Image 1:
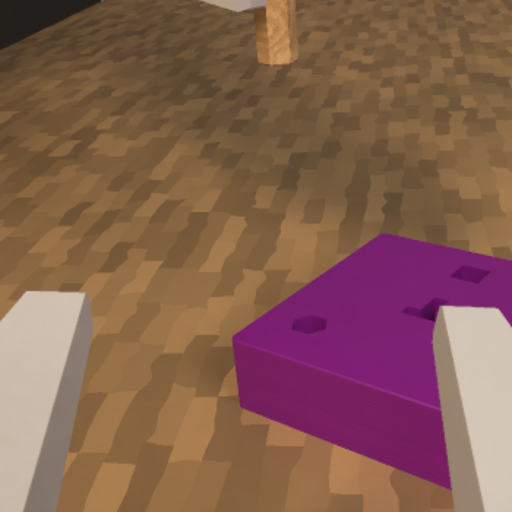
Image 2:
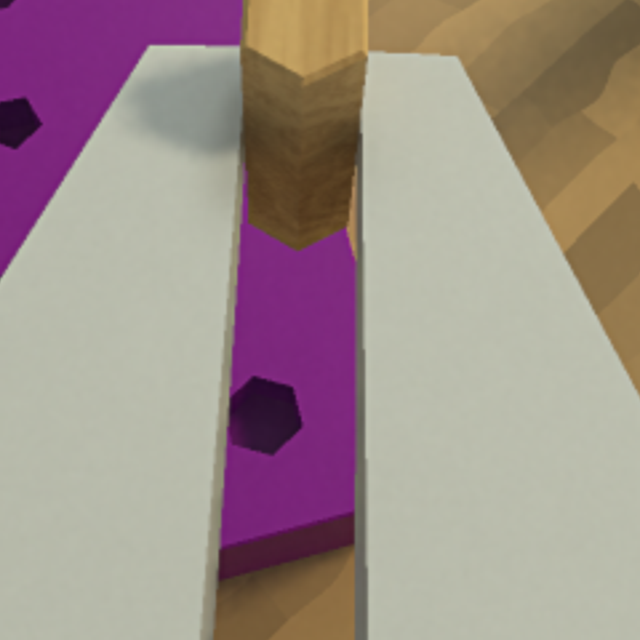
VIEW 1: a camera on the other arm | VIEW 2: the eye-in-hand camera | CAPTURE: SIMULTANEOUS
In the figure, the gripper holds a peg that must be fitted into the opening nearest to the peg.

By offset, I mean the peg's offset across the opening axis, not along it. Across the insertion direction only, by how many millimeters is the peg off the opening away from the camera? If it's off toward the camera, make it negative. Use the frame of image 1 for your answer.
-1.9 mm
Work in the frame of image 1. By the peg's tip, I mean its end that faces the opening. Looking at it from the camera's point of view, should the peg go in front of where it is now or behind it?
behind
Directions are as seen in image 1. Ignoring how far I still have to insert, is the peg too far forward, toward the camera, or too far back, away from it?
It's too far forward.
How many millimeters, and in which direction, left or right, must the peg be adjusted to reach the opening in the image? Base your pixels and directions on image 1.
4.2 mm, right
